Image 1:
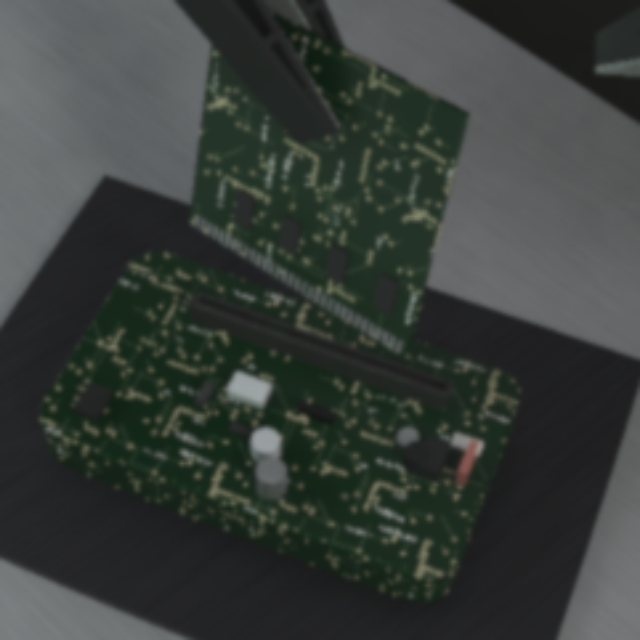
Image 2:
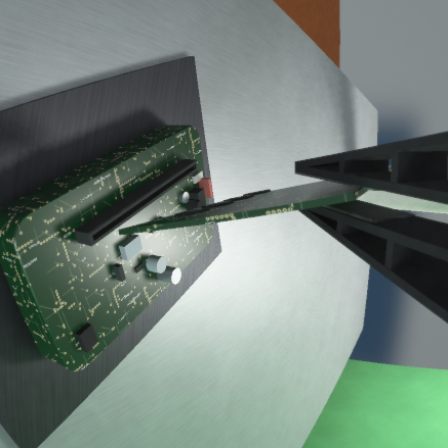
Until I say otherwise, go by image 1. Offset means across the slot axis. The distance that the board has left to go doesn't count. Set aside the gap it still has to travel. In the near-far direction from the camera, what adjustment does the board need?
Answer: Move it nearer the camera.
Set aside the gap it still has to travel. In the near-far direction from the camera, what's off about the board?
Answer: It's too far from the camera.
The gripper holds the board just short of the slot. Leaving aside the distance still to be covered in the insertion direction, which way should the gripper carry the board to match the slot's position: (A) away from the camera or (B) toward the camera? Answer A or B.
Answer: B
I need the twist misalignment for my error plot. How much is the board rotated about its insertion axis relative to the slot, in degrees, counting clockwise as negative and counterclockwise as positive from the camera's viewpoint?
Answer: -17°
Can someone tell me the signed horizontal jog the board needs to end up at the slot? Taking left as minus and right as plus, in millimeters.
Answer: +7 mm
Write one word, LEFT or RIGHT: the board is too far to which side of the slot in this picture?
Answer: LEFT
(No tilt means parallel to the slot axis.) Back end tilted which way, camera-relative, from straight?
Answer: Away from the camera.
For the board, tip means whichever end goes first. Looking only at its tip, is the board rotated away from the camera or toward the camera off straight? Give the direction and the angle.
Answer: Toward the camera, 13°
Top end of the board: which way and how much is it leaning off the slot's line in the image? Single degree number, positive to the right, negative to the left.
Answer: 6°
